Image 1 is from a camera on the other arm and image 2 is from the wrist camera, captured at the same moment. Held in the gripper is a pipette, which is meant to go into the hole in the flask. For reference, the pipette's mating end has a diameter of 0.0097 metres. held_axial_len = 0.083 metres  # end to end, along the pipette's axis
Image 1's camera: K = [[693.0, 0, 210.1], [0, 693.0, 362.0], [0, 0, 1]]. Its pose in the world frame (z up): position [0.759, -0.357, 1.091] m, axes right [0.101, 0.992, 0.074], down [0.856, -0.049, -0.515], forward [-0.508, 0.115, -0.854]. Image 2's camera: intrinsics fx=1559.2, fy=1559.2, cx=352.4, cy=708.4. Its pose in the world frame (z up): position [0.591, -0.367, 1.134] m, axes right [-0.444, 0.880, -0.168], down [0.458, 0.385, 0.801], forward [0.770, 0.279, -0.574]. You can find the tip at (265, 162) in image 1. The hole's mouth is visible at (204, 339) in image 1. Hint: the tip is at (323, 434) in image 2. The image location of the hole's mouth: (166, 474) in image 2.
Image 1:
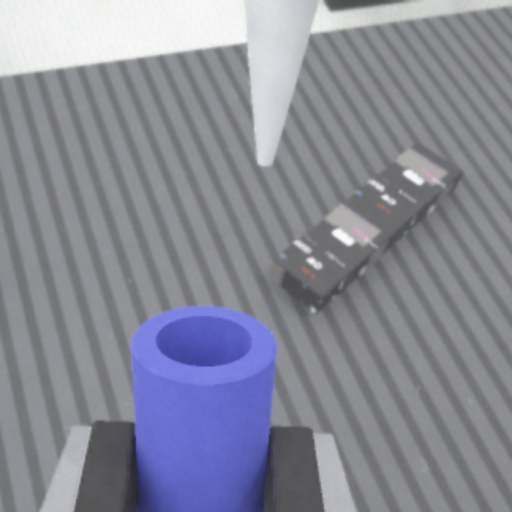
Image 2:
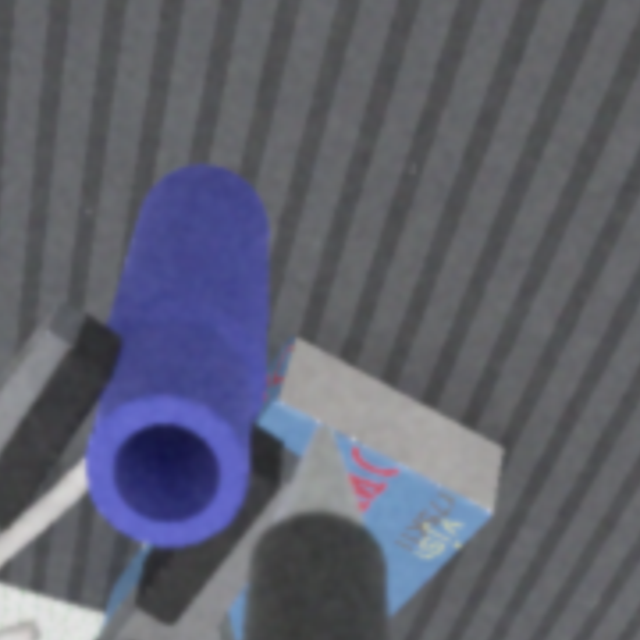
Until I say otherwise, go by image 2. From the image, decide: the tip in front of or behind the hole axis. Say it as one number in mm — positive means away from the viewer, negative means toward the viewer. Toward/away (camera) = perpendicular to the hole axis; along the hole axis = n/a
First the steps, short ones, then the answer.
Image 2: tip at (323, 434), hole at (166, 474)
Image 1: tip at (265, 162), hole at (204, 339)
Let g be the gap along the axis, d the offset away from image 2's camera, and s the offset to the right in image 2
s ≈ 15.3 mm
In image 2 it looks -6.1 mm out along the axis: 0.4 g + 0.91 d - 0.11 s = -6.1
In image 1 it looks 22.7 mm out along the axis: 0.85 g - 0.45 d + 0.27 s = 22.7
Solving: g = 15.6 mm, d = -11.7 mm
Answer: -11.7
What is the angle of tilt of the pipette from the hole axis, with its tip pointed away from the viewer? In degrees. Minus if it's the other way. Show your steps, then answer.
If it were straight, the pipette would be seen about 22° from end-on
It's seen about 27° from end-on
Its rear end leans 27 - 22 = 5° away from the viewer, so its tip points toward the viewer
Answer: -5
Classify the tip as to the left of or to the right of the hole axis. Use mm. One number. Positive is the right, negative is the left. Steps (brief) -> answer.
Tip at (323, 434), hole at (166, 474)
Gap along the axis ≈ 15.6 mm
Pushed straight in, it lands at (319, 377)
Its miss has a component of 147.8 px to the right
Scale that way ≈ 9.64 px/mm
Offset = 147.8 / 9.64 = 15.3 mm
Answer: 15.3
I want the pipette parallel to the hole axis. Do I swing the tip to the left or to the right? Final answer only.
left
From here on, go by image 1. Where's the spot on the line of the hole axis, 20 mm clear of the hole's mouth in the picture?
(207, 172)
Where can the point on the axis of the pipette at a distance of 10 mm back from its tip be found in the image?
(272, 82)
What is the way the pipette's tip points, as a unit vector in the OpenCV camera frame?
[-0.04, 0.77, 0.64]
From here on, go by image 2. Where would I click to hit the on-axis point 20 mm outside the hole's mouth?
(153, 557)
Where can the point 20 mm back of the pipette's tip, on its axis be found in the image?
(319, 546)
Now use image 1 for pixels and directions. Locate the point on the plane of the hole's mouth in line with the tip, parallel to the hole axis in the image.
(257, 273)
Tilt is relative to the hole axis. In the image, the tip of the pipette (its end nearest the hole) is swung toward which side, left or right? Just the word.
left
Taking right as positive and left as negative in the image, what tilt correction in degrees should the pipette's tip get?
2°
